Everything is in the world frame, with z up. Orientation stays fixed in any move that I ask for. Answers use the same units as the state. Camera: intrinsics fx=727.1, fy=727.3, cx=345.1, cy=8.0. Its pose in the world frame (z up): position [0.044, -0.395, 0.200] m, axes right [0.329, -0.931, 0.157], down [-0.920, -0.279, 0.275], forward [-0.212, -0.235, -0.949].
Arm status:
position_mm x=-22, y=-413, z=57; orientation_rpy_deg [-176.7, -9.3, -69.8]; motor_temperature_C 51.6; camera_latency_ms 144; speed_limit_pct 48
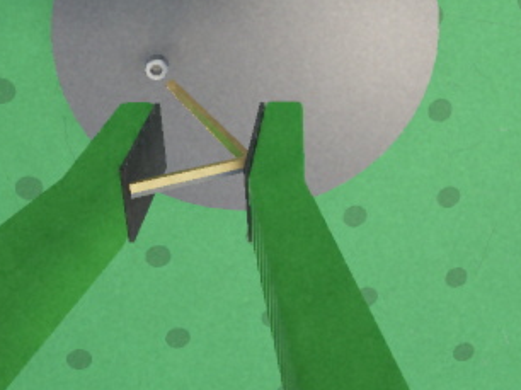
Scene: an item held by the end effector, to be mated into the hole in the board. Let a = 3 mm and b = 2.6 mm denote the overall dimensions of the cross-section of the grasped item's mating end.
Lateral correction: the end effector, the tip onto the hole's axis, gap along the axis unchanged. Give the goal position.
x=-21, y=-408, z=57
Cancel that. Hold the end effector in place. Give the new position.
x=-22, y=-413, z=57
